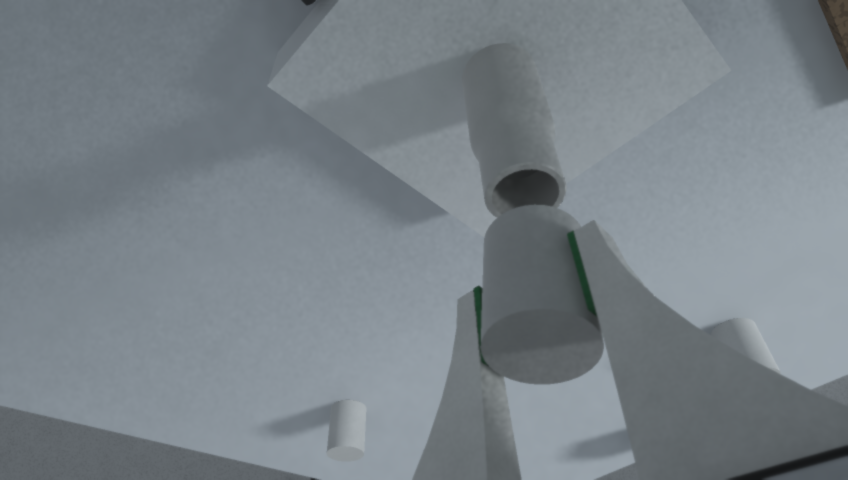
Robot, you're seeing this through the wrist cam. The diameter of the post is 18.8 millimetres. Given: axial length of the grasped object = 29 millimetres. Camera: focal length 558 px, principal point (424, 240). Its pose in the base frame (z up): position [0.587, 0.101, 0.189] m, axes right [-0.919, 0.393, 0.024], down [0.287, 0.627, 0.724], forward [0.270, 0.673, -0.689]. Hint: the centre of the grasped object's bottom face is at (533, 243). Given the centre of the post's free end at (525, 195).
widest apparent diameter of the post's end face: 83 px
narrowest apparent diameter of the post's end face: 59 px
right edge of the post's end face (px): (566, 186)
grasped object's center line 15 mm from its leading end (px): (537, 292)
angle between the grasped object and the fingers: 9°
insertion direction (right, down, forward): [-0.02, -0.72, 0.69]
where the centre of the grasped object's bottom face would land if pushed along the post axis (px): (526, 210)

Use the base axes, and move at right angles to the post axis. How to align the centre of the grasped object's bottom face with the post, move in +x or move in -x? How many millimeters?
1.1 mm -x

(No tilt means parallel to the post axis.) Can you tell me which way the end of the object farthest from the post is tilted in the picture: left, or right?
Left

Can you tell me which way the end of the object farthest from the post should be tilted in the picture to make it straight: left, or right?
Right

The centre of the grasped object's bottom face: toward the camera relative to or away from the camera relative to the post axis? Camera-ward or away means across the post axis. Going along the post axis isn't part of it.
away

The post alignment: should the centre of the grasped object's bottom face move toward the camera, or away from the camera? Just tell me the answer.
toward

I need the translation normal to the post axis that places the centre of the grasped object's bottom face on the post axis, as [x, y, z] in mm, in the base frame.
[-1.1, -4.7, 0.0]

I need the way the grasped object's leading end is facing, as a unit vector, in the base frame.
[-0.08, 0.13, -0.99]

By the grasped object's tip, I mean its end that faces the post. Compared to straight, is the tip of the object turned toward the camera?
No

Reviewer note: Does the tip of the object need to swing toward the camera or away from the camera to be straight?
The tip needs to swing 7° toward the camera.

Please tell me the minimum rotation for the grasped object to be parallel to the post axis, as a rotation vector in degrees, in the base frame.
[-7, -4, 0]
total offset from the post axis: 4.9 mm
